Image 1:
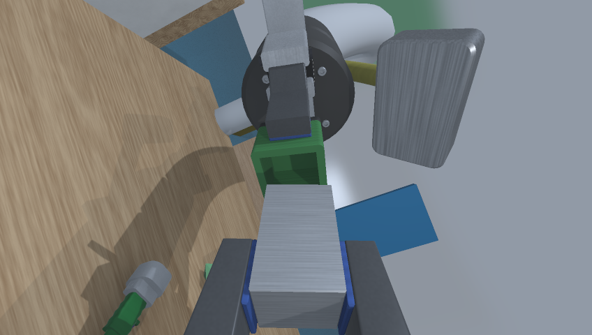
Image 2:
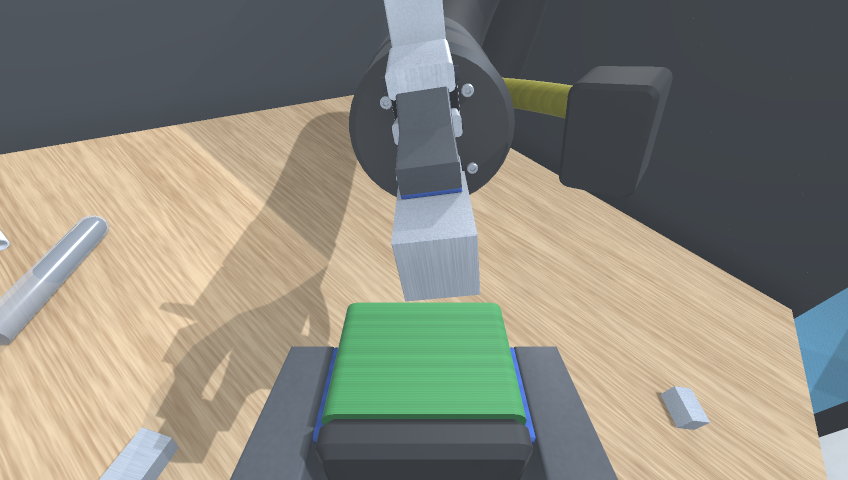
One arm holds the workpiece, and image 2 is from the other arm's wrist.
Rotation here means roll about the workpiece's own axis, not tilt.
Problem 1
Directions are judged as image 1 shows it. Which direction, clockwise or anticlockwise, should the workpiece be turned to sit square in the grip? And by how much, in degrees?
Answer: clockwise, 1 degree
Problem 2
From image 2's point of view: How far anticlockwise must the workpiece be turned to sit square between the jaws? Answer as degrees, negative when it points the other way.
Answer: 1
